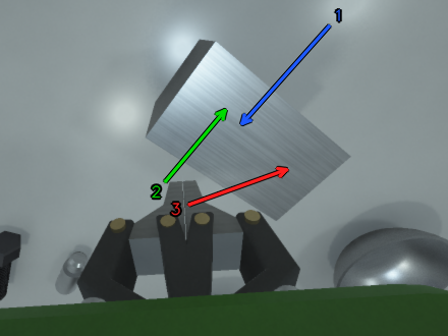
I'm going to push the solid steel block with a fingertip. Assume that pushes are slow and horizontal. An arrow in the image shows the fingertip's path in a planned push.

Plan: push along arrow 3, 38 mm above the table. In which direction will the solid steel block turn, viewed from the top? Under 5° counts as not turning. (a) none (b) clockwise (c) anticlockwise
c

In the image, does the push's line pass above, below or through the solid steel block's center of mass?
Below it

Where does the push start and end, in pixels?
From [189, 204] to [286, 169]
